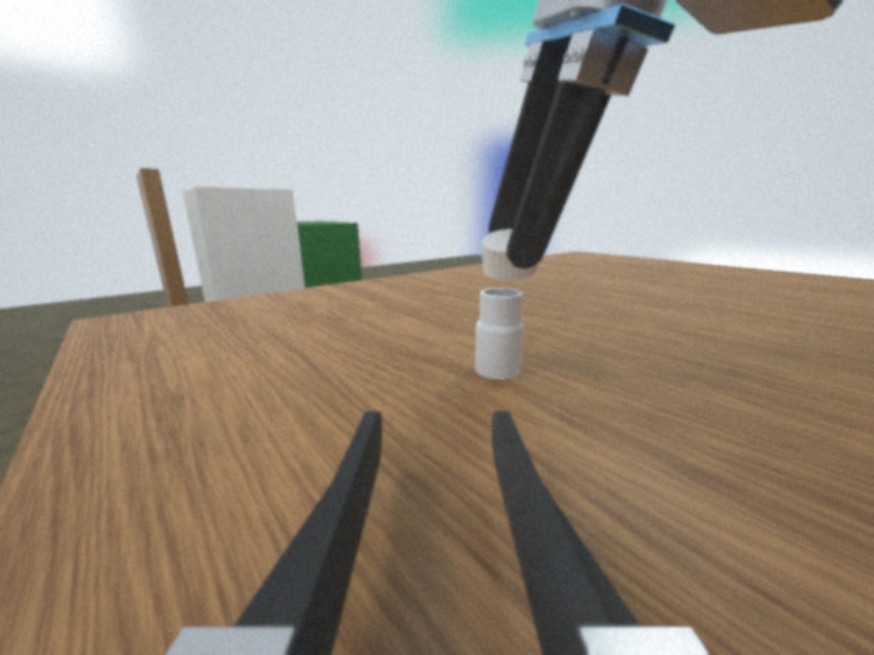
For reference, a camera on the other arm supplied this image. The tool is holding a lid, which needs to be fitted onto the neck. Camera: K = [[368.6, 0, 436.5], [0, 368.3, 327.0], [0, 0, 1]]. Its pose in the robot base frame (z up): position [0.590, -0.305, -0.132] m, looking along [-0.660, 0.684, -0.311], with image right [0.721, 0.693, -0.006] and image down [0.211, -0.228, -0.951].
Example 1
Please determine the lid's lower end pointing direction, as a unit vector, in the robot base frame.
[-0.13, 0.29, -0.95]
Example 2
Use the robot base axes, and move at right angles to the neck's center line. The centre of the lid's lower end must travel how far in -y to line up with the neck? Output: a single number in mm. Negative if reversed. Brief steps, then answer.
Move right ≈ -4.5 mm, along [0.84, 0.55, 0.00]
Move away from the camera ≈ 1.8 mm, along [-0.55, 0.84, 0.00]
y: -4.5 × 0.55 + 1.8 × 0.84 = -1.0 mm
Answer: 1.0
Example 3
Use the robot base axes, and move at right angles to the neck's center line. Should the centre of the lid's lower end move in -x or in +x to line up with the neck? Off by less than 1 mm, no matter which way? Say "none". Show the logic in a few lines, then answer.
Move right ≈ -4.5 mm, along [0.84, 0.55, 0.00]
Move away from the camera ≈ 1.8 mm, along [-0.55, 0.84, 0.00]
x: -4.5 × 0.84 + 1.8 × -0.55 = -4.8 mm
Answer: -x
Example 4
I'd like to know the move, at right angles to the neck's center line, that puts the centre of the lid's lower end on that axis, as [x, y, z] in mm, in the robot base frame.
[-4.7, -1.0, 0.0]
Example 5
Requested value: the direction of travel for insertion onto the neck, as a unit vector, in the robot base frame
[0.00, 0.00, -1.00]
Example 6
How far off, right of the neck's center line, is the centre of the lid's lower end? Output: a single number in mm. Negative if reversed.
4.5
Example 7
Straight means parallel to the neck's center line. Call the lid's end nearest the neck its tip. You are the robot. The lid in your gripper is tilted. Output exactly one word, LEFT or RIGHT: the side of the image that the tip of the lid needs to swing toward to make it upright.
LEFT
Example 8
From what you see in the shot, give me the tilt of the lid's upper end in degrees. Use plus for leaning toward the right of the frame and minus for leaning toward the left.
-3°
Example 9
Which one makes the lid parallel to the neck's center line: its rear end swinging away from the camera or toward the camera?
away
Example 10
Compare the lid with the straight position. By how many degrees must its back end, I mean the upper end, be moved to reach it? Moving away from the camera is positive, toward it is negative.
+18°
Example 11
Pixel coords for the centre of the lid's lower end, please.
(510, 267)
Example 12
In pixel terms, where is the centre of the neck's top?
(501, 292)
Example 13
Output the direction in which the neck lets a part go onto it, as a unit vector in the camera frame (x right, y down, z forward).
[0.01, 0.95, 0.31]
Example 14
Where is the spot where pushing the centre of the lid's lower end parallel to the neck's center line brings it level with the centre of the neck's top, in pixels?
(508, 293)
